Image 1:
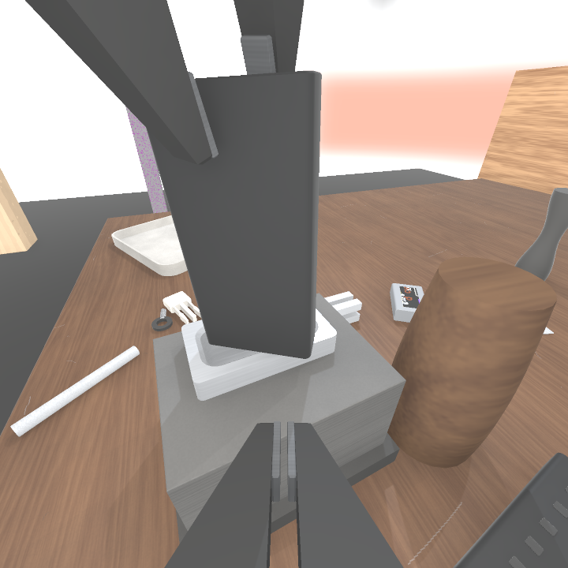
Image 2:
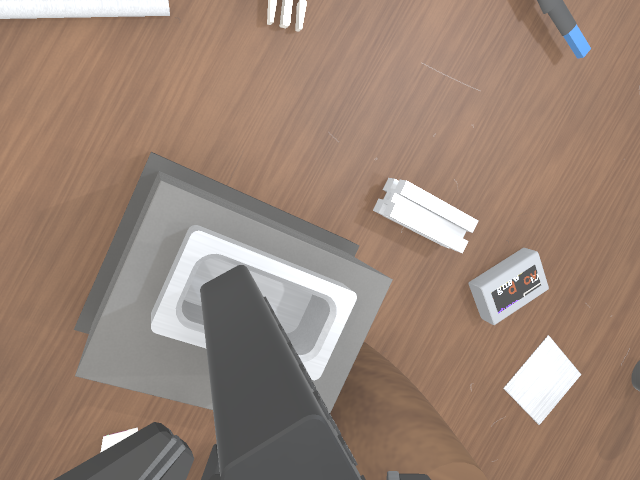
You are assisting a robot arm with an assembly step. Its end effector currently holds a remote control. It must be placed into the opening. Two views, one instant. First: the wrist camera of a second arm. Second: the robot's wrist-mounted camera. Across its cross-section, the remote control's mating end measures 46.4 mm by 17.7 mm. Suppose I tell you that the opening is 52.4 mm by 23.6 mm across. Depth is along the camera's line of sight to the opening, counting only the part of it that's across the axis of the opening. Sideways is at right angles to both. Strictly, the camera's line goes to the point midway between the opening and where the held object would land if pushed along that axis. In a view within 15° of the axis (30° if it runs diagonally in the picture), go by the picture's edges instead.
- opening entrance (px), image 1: (258, 329)
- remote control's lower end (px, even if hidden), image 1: (262, 337)
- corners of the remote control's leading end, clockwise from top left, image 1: (223, 318), (314, 330), (309, 359), (207, 344)
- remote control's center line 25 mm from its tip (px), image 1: (256, 293)
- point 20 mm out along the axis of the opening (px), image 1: (255, 295)
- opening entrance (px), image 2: (261, 311)
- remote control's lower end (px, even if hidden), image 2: (252, 329)
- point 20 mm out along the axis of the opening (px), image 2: (274, 332)
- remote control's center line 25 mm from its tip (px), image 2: (264, 360)
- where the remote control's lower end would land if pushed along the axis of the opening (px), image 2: (251, 327)
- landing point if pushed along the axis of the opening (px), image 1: (262, 339)
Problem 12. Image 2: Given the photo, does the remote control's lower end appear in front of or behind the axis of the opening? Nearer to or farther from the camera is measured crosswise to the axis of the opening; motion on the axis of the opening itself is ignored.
behind
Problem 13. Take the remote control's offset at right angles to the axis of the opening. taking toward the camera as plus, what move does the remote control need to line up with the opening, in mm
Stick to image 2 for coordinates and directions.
+3.7 mm
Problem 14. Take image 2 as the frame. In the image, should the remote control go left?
No
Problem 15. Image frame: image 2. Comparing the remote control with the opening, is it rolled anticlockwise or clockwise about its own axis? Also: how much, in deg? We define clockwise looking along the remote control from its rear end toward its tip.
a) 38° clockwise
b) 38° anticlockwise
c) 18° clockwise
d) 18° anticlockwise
a
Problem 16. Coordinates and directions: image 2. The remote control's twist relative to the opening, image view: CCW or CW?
CW
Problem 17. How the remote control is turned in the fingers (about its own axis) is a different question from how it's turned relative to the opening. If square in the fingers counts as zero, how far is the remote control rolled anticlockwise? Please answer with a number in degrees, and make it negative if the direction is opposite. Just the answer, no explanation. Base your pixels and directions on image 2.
+26
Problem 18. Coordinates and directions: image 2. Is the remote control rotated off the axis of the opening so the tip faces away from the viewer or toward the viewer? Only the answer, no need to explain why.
away
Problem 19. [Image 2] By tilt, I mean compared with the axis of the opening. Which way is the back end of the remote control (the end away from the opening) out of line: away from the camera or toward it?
Toward it
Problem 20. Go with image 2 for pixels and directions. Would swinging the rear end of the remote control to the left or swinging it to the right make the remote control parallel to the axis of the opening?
right
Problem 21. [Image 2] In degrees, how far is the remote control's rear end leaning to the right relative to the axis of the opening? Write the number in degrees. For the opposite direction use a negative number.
-3
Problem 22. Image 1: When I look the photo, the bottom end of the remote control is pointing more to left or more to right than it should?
right
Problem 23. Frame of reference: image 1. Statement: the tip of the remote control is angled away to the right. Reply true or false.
true
